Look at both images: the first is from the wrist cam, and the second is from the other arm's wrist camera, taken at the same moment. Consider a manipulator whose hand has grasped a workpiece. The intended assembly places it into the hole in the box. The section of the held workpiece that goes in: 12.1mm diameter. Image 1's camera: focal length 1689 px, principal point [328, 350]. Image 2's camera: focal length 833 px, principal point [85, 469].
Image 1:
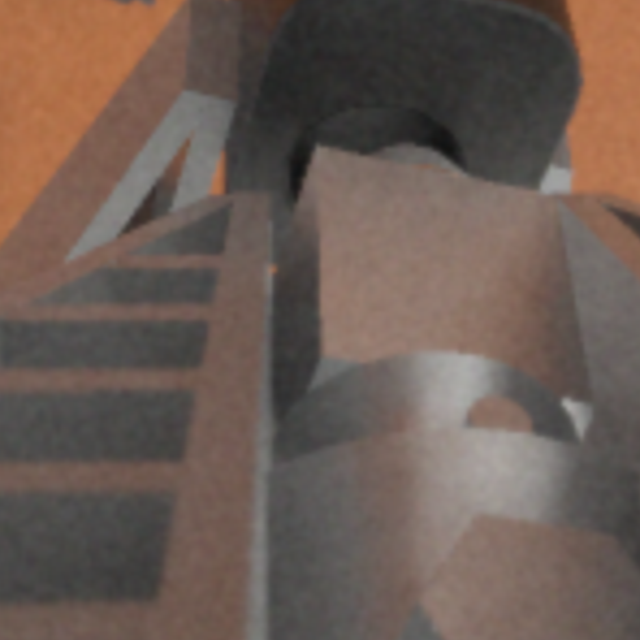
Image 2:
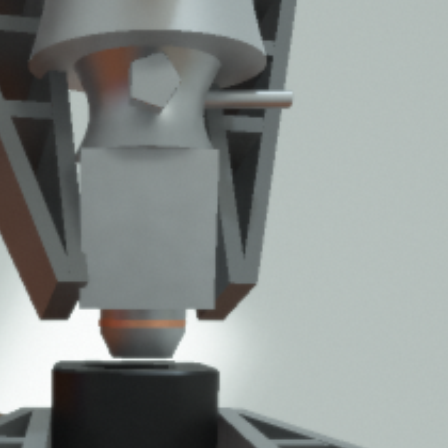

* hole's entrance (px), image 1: [374, 180]
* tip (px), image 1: [402, 191]
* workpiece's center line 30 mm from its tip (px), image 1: [428, 505]
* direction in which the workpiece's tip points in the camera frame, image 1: [-0.02, -0.70, 0.71]
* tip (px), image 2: [141, 357]
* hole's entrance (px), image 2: [127, 366]
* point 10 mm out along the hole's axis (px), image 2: [129, 293]
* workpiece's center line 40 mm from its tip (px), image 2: [146, 50]
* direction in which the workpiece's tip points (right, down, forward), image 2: [0.00, 0.98, 0.19]
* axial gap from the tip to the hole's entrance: 1.2 mm
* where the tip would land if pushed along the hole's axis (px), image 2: [141, 366]
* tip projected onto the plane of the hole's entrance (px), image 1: [401, 181]

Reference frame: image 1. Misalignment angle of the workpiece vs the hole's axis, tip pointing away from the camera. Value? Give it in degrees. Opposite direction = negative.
-1
